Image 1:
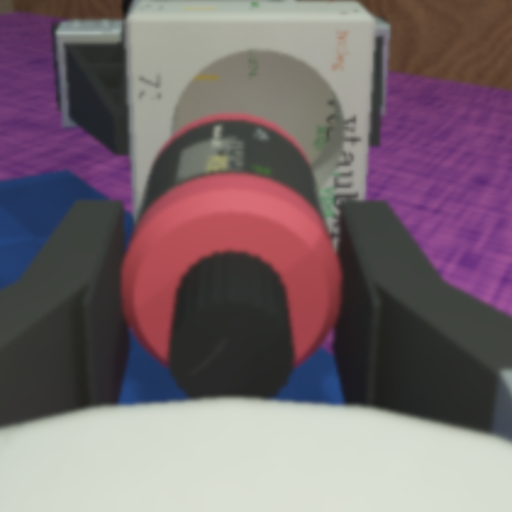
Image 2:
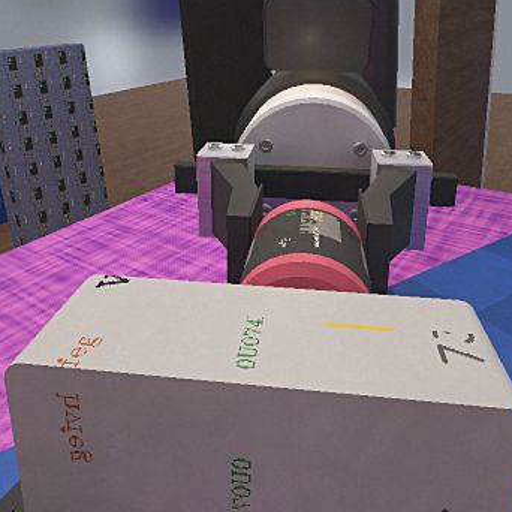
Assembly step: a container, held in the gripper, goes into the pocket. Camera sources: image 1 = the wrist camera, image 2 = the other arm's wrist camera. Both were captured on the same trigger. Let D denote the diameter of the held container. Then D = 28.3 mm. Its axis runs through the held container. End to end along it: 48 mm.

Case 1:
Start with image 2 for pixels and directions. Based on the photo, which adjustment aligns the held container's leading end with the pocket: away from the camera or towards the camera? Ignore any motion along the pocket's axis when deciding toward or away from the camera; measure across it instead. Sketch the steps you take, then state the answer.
Image 2: leading end at [302, 334], pocket at [257, 437]
Image 1: leading end at [231, 188], pocket at [257, 135]
Let g be the gap along the axis, d the offset away from image 2's camera, and s the offset to the right in image 2
s ≈ 5.5 mm
In image 2 it looks 18.1 mm out along the axis: 0.72 g - 0.69 d + 0.03 s = 18.1
In image 1 it looks 8.6 mm out along the axis: 0.32 g + 0.95 d - 0.04 s = 8.6
Solving: g = 25.6 mm, d = 0.7 mm
So: towards
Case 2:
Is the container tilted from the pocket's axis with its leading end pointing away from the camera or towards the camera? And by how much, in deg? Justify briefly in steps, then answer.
Leading end at [302, 334]
30 mm back along its center line: [306, 259]
If it were straight, that would be at [306, 259]
The difference has a component of 0.0 px towards the camera
At about 3.65 px/mm, that's 0.0 / 3.65 = 0.0 mm
Its tail end leans asin(0.0 / 30) = 0° that way
So: 0°
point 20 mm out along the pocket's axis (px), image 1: [261, 171]
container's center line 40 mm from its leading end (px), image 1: [231, 318]
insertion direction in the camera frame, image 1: [0.00, -0.31, 0.95]
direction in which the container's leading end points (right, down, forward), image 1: [0.00, -0.31, 0.95]
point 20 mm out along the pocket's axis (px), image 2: [271, 345]
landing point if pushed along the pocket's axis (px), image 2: [295, 448]
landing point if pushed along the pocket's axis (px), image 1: [231, 140]
